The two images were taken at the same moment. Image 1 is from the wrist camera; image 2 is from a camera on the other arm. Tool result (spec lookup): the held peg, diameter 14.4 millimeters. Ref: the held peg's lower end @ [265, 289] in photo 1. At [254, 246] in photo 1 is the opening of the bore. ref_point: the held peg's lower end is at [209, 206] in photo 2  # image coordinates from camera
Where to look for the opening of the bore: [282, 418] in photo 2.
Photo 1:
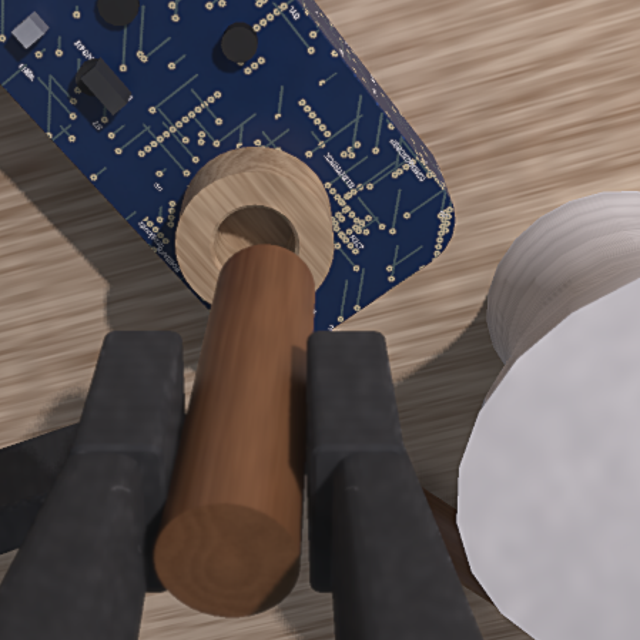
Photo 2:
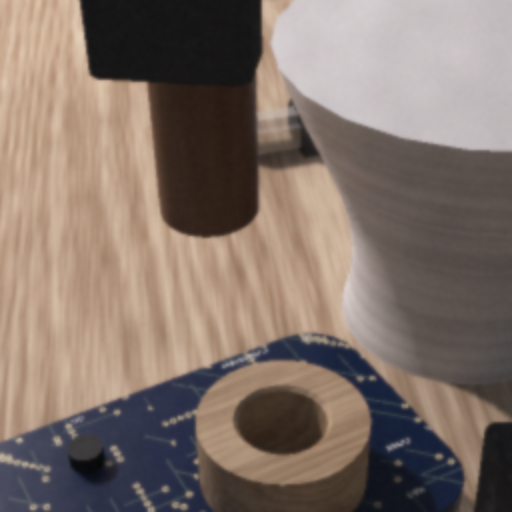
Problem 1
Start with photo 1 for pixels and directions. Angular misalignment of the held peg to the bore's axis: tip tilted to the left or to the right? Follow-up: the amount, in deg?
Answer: right, 3°
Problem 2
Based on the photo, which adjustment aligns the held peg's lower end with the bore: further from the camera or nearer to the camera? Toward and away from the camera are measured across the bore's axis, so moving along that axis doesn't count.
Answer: further
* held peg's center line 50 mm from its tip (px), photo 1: [235, 505]
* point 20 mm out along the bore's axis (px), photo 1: [252, 296]
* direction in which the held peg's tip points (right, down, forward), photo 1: [0.05, -0.44, 0.90]
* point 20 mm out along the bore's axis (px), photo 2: [282, 325]
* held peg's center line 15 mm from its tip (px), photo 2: [203, 116]
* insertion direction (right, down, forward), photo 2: [0.05, 0.74, 0.67]
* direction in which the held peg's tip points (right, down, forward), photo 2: [0.05, 0.71, 0.70]
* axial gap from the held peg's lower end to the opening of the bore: 38.9 mm
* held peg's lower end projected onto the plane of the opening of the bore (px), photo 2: [220, 401]
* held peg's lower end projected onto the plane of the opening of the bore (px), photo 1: [268, 190]
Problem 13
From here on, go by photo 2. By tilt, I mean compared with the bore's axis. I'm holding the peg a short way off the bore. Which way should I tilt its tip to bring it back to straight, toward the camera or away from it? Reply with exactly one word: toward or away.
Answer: toward
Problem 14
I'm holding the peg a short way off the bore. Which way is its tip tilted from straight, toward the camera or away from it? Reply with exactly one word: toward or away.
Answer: away
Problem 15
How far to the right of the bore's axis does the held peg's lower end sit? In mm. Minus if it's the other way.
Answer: -10.3
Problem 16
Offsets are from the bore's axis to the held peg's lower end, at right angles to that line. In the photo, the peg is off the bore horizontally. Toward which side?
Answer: The left side
